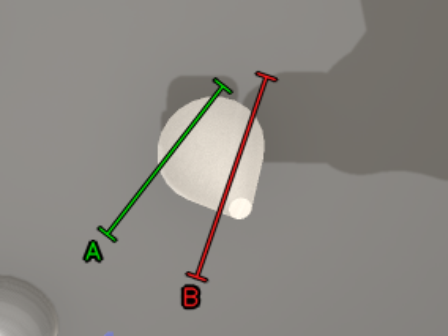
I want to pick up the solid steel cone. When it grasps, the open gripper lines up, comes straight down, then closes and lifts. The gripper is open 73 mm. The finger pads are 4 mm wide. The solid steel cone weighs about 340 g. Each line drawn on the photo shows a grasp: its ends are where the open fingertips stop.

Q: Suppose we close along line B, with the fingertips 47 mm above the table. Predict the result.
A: It's held firmly, and lifts cleanly.
